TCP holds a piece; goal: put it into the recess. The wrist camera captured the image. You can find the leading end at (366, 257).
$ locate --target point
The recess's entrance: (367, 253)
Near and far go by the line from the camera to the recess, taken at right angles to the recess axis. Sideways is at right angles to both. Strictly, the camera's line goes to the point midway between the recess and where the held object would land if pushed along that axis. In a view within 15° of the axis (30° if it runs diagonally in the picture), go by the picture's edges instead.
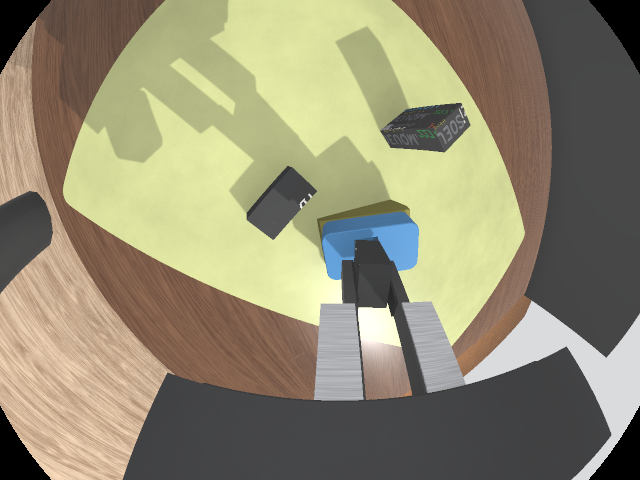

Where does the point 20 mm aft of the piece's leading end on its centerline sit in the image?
(368, 268)

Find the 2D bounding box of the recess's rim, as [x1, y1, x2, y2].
[353, 236, 379, 270]

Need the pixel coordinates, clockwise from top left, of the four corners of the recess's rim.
(353, 239), (378, 236), (379, 266), (356, 270)

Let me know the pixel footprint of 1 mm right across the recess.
1.4

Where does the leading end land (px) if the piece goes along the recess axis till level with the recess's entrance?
(365, 253)

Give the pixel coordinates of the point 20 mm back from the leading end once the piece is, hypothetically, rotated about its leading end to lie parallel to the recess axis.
(370, 273)

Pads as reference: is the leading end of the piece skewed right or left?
right

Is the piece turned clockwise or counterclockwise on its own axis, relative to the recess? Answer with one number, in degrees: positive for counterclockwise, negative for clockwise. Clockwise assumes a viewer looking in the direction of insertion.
-9

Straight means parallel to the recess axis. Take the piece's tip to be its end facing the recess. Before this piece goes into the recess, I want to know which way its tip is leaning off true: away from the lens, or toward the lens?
Away from the lens

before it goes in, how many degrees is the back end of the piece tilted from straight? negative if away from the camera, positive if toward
+12°

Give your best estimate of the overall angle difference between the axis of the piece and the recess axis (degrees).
12
